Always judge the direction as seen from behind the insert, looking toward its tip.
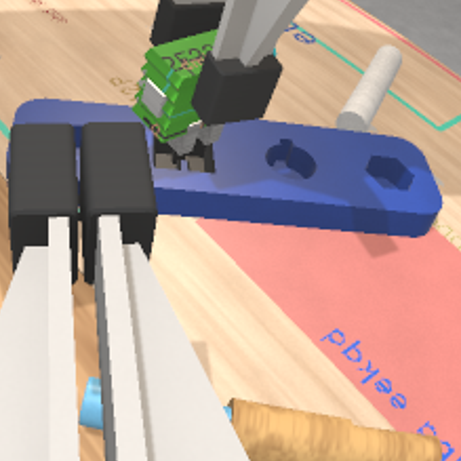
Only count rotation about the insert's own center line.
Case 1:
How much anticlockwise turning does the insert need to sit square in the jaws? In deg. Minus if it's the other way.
-13

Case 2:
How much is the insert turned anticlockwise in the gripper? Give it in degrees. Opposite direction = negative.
+13
